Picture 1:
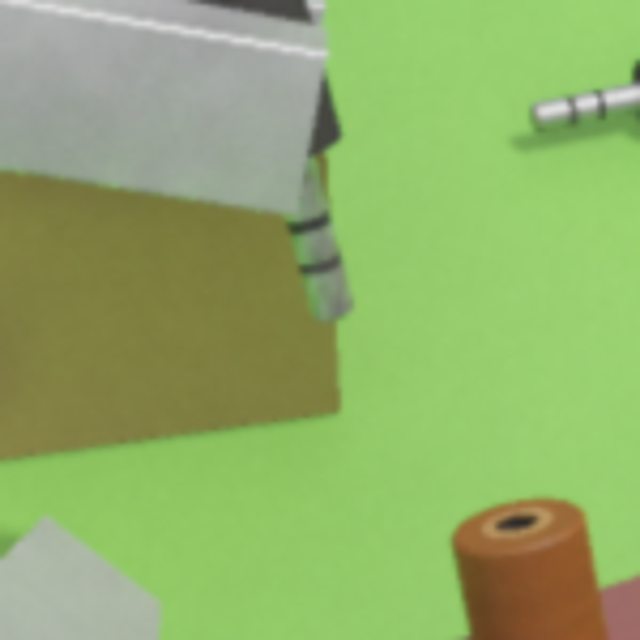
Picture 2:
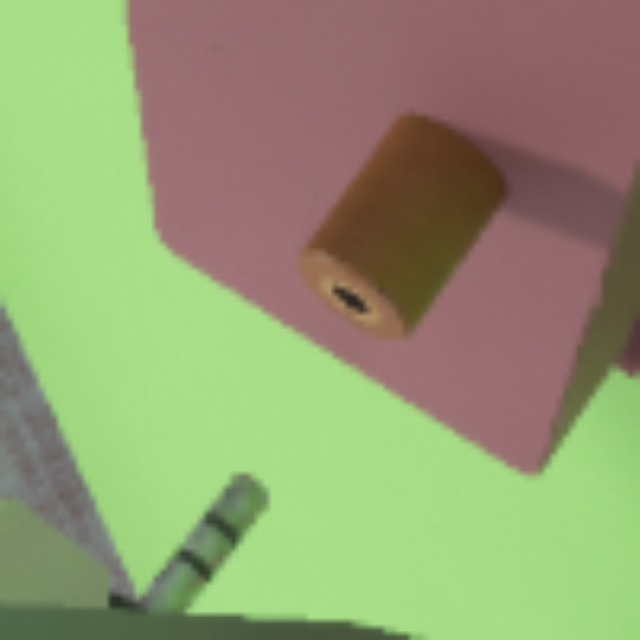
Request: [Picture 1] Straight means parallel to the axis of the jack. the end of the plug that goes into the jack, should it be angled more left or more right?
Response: left

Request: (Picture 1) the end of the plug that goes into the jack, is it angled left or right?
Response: right

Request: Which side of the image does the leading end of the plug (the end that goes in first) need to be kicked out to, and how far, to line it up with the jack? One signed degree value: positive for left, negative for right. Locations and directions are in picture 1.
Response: 3°

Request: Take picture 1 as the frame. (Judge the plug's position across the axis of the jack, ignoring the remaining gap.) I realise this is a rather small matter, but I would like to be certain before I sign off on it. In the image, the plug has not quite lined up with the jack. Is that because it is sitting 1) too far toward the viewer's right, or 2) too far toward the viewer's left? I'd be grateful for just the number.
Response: 2
